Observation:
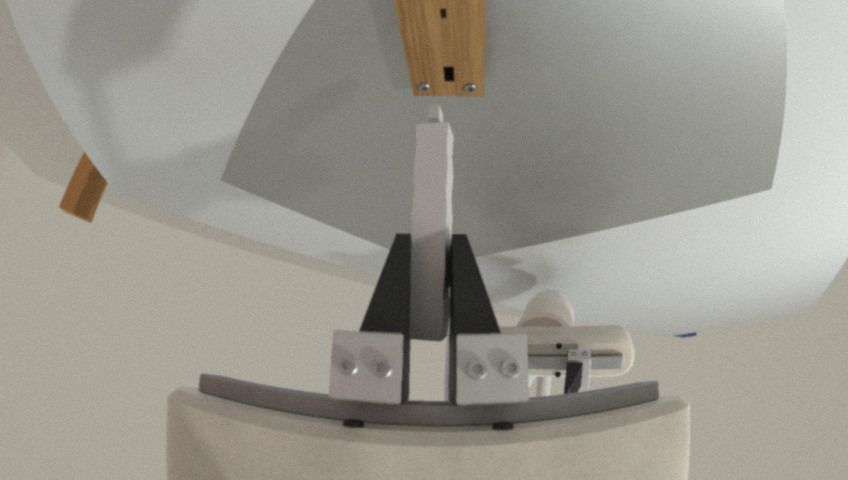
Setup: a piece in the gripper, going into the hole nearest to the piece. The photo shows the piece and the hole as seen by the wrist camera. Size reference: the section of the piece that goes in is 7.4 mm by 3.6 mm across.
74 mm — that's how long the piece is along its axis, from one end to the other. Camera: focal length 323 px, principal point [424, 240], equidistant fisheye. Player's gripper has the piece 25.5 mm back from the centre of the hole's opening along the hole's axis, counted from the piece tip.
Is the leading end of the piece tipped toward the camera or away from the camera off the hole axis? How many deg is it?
toward, 14 degrees

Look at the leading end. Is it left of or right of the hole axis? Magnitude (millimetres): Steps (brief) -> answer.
Leading end at [436, 109], hole at [448, 74]
Gap along the axis ≈ 25.5 mm
Pushed straight in, it lands at [442, 64]
Its miss has a component of 7.5 px left
Scale that way ≈ 2.55 px/mm
Offset = 7.5 / 2.55 = 2.9 mm
Final answer: left, 2.9 mm

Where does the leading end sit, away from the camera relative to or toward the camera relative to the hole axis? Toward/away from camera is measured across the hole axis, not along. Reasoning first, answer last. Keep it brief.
Leading end at [436, 109], hole at [448, 74]
Gap along the axis ≈ 25.5 mm
Pushed straight in, it lands at [442, 64]
Its miss has a component of 8.3 px toward the camera
Scale that way ≈ 1.9 px/mm
Offset = 8.3 / 1.9 = 4.4 mm
Final answer: toward

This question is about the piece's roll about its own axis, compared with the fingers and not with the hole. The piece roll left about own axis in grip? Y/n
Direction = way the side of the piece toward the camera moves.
yes

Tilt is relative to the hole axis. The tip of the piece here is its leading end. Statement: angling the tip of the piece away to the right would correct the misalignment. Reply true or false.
true

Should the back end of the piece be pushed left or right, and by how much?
Left, 6°

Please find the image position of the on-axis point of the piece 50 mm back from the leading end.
[431, 257]

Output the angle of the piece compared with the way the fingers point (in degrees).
18 degrees

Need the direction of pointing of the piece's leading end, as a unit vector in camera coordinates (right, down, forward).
[0.04, -0.99, 0.13]

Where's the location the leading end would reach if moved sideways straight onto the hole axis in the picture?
[443, 119]

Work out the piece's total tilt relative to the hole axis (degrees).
15 degrees
